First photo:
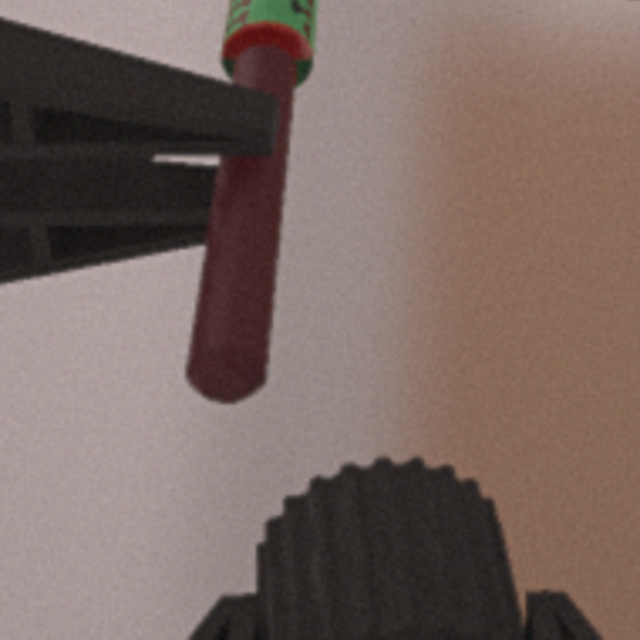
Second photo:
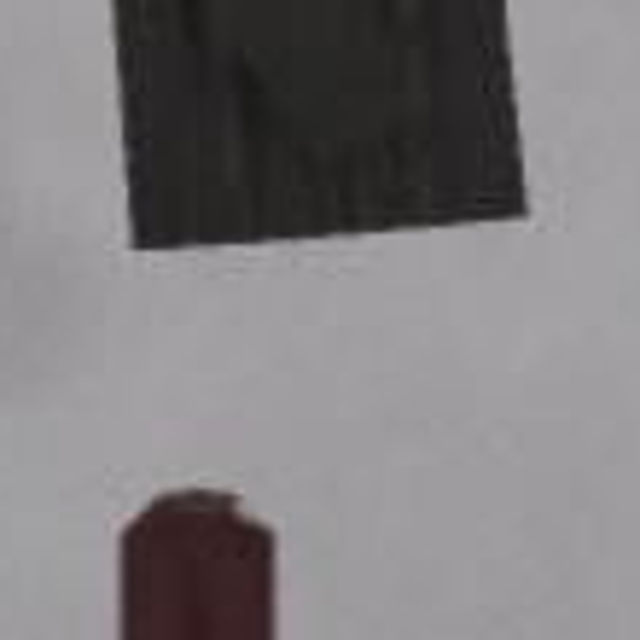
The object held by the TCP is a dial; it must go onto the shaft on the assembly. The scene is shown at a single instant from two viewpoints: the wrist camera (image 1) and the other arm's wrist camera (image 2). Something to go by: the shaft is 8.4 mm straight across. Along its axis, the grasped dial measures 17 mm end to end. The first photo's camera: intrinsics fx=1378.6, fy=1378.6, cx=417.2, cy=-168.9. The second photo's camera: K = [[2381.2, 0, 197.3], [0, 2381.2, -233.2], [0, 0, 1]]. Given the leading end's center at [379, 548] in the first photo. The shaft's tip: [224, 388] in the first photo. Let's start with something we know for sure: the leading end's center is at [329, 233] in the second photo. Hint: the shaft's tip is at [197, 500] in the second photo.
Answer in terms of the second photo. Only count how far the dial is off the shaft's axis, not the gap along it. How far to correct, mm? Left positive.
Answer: 7.6 mm
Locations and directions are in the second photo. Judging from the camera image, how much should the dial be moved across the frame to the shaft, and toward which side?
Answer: 7.6 mm toward the left
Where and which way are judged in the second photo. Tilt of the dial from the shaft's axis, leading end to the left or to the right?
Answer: right
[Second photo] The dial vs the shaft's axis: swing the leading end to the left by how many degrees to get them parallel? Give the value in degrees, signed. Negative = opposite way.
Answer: +5
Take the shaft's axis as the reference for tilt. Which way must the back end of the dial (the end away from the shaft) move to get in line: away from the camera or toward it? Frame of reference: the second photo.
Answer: Toward it
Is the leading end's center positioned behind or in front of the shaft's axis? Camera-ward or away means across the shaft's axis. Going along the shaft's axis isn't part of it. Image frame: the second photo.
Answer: behind
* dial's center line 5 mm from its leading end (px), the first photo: [385, 594]
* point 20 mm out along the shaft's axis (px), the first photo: [200, 574]
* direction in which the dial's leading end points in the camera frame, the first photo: [-0.14, -0.39, 0.91]
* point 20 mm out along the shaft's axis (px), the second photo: [197, 125]
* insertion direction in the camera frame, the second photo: [0.00, 1.00, -0.06]
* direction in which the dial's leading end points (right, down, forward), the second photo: [0.09, 0.98, -0.18]
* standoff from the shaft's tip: 12.0 mm
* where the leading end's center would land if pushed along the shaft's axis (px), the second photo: [330, 434]
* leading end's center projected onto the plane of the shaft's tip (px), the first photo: [380, 441]
